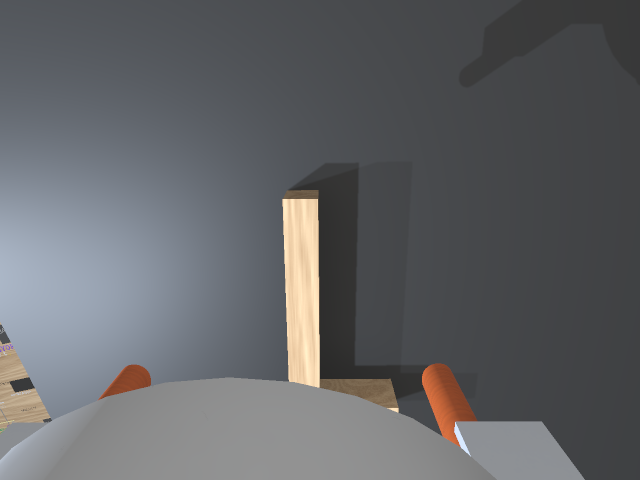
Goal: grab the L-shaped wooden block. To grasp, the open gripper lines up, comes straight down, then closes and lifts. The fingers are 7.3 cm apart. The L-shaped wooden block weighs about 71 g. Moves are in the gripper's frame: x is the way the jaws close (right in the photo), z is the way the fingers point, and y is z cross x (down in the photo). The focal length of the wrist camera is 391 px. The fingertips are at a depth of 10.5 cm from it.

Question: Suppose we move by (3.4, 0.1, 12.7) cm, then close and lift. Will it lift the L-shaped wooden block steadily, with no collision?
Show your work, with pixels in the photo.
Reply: Open fingertips: (301, 244) and (426, 243)
Their height above the table: 2.2 cm
Way in: a finger hits the L-shaped wooden block at (293, 240).
Answer: No
